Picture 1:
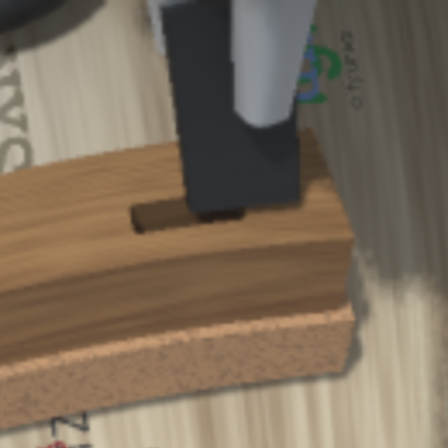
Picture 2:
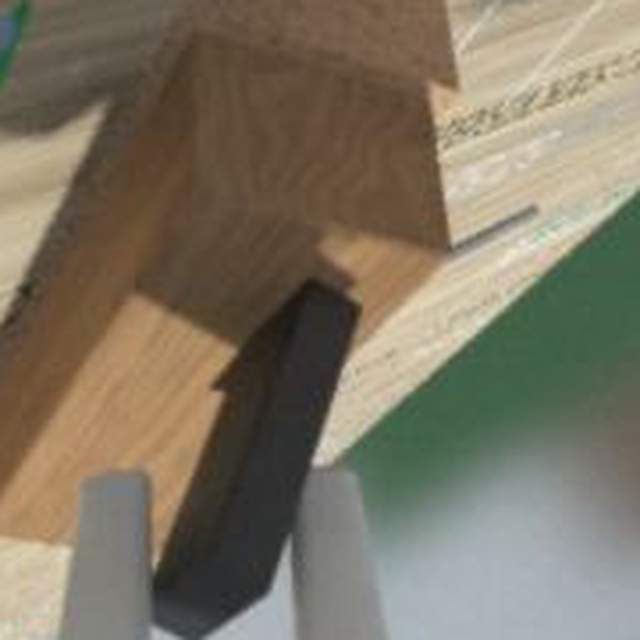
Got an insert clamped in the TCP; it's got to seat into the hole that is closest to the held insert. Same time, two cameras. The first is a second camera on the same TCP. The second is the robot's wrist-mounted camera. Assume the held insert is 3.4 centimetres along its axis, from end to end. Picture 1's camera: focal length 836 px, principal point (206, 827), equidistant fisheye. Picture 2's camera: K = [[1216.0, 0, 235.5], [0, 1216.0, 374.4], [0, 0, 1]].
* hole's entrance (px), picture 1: (187, 211)
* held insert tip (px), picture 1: (242, 198)
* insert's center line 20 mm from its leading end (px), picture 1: (233, 85)
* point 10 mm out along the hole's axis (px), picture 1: (184, 168)
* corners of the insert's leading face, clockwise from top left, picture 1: (184, 196), (292, 184), (302, 201), (189, 213)
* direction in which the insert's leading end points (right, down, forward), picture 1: [0.09, 0.36, 0.93]
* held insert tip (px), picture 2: (299, 331)
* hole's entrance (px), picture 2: (265, 359)
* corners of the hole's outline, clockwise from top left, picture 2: (270, 313), (328, 326), (260, 400), (206, 389)
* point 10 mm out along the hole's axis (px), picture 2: (268, 438)
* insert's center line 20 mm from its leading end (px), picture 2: (244, 482)
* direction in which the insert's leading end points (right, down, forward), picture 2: [0.30, -0.75, 0.59]
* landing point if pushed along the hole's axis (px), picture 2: (298, 320)
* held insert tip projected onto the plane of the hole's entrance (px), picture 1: (242, 204)

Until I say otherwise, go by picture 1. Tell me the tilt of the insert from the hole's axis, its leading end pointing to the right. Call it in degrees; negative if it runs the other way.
4

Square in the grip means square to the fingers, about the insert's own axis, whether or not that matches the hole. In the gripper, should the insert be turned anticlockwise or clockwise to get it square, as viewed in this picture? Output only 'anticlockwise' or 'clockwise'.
anticlockwise

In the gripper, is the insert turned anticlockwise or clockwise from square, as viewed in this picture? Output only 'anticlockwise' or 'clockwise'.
clockwise

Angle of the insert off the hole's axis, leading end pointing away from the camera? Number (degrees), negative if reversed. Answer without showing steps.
-20

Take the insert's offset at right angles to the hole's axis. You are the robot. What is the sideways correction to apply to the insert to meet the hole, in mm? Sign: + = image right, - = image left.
-9 mm

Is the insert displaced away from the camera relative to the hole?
Yes

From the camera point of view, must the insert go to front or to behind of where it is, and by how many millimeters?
To front, 2 mm
